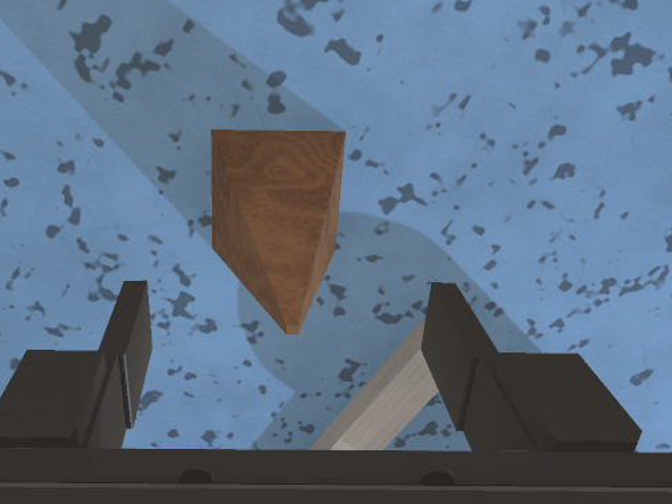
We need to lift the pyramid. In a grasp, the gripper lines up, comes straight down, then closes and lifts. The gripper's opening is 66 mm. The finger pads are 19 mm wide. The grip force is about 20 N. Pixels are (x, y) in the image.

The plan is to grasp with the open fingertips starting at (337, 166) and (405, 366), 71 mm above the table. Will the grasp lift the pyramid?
No
